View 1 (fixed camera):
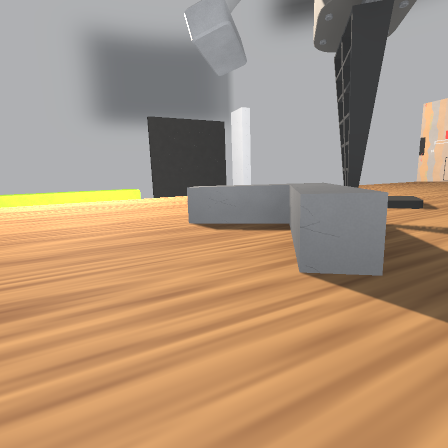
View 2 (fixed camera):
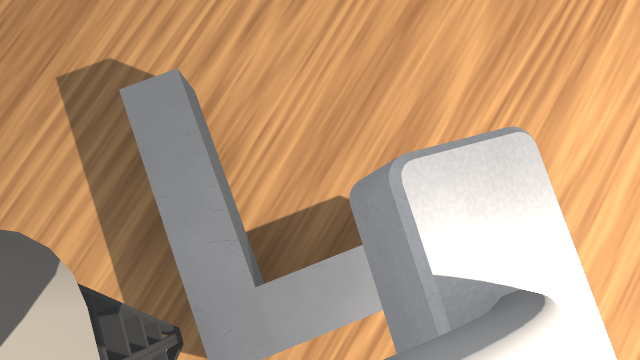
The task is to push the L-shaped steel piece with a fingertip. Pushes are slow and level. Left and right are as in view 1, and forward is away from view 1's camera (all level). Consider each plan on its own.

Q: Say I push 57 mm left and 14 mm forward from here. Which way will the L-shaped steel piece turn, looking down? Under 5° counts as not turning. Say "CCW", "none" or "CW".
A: CCW

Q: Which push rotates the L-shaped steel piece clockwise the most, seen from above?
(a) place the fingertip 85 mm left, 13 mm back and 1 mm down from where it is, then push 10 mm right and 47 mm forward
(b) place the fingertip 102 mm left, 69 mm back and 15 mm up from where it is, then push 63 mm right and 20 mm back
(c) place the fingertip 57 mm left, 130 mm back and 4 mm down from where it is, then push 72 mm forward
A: (a)

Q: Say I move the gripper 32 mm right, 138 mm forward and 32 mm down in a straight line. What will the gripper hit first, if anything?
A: The table

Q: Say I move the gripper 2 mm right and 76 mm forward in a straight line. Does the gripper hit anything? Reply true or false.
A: false

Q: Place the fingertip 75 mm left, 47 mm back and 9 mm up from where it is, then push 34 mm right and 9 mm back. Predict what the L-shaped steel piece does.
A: It slides, and turns counterclockwise by about 15° (seen from above).

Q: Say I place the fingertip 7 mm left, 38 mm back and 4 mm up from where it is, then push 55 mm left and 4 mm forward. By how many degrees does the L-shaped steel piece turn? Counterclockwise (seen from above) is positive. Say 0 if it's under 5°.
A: -14

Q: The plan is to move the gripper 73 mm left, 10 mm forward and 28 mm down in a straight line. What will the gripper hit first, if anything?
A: The L-shaped steel piece

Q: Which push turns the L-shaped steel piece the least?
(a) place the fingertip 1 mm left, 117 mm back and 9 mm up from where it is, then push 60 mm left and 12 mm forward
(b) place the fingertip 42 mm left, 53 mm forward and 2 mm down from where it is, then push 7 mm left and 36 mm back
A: (b)

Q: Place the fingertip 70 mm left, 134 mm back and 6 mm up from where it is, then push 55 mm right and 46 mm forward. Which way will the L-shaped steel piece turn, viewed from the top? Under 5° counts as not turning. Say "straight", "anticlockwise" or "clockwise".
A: anticlockwise

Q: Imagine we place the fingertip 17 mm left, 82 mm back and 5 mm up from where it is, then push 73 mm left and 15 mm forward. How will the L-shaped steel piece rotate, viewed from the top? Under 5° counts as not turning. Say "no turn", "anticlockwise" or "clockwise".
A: clockwise

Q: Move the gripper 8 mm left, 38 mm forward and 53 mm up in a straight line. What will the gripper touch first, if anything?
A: Nothing

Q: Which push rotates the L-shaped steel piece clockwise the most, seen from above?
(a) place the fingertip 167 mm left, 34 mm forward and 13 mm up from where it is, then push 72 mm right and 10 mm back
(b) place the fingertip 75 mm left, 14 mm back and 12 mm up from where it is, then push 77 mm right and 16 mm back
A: (a)
